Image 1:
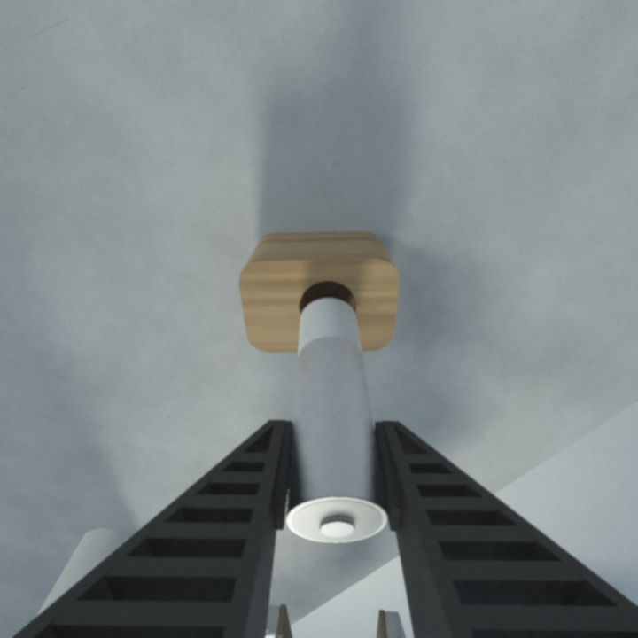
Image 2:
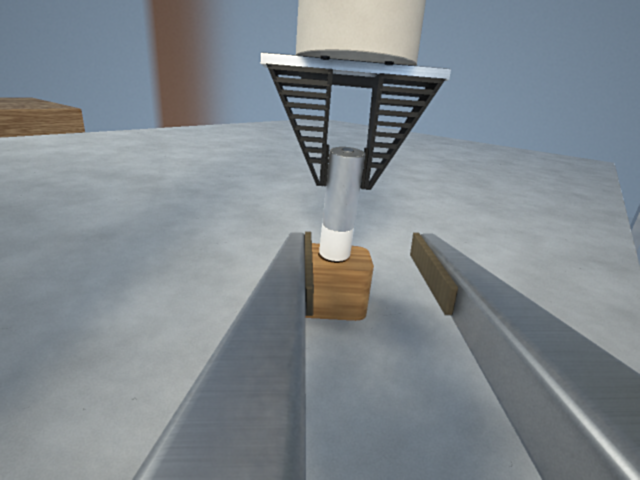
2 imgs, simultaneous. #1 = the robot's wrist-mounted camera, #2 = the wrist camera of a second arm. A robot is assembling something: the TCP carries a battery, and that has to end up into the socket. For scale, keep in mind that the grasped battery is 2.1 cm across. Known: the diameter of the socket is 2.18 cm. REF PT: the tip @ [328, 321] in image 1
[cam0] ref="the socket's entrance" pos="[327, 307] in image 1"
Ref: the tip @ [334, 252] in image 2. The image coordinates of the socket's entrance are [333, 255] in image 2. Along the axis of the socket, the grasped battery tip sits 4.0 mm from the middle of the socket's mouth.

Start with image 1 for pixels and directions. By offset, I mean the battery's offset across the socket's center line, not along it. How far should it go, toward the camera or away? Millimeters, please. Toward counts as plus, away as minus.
+4 mm

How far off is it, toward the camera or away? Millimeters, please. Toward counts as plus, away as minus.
-4 mm

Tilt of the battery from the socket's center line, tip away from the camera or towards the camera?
towards
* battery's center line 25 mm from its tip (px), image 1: [330, 368]
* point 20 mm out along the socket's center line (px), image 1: [328, 335]
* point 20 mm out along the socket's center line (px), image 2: [336, 228]
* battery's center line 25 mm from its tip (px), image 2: [338, 219]
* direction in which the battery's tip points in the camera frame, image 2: [-0.09, 0.86, 0.51]
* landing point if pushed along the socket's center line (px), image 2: [334, 257]
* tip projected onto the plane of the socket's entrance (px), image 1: [328, 315]

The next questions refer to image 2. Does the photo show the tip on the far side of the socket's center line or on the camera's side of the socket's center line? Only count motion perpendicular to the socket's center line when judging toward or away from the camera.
camera's side
